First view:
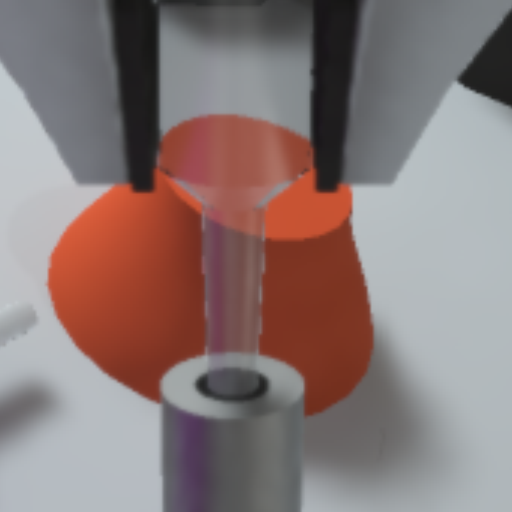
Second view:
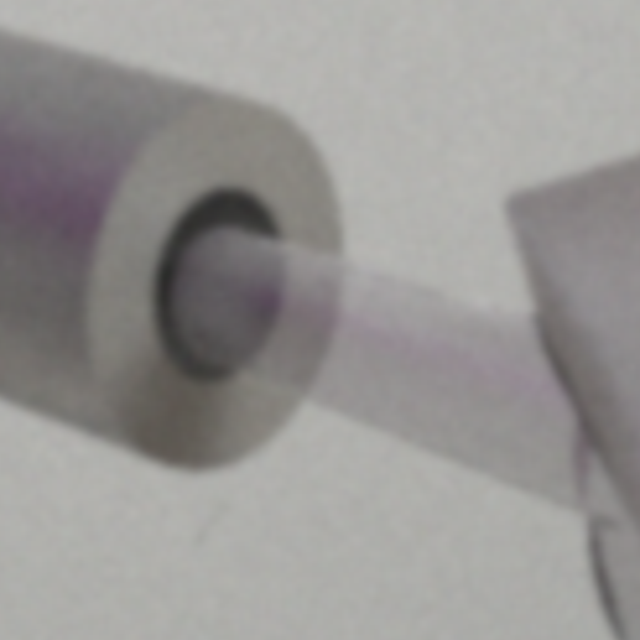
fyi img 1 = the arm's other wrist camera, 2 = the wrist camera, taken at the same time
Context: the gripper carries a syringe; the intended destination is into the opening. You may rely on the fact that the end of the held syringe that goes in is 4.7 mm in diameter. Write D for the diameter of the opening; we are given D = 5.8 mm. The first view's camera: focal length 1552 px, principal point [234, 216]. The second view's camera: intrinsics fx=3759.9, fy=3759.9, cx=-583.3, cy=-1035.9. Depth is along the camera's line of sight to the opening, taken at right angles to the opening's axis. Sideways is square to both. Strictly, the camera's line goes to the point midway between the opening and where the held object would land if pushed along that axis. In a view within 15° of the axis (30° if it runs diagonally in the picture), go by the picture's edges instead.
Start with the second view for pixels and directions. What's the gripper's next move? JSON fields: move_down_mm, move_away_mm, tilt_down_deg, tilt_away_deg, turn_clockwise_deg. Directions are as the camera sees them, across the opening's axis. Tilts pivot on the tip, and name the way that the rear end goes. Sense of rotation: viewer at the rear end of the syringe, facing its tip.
{"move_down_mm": -0.3, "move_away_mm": 0.3, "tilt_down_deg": 0, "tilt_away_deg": 0, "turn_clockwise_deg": 0}
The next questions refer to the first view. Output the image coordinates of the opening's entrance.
[232, 384]
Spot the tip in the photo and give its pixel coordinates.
[232, 384]
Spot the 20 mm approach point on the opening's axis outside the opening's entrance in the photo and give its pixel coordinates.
[233, 134]
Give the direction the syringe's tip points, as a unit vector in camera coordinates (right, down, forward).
[-0.01, 0.93, 0.36]
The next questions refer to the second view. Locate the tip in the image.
[216, 292]
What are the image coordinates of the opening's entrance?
[220, 284]
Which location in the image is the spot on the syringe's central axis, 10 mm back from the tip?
[482, 386]
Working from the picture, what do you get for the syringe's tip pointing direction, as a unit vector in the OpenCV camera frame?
[-0.57, 0.03, 0.82]
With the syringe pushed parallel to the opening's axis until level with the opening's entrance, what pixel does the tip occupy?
[212, 291]
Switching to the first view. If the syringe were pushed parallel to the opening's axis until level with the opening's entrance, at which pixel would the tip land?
[232, 386]
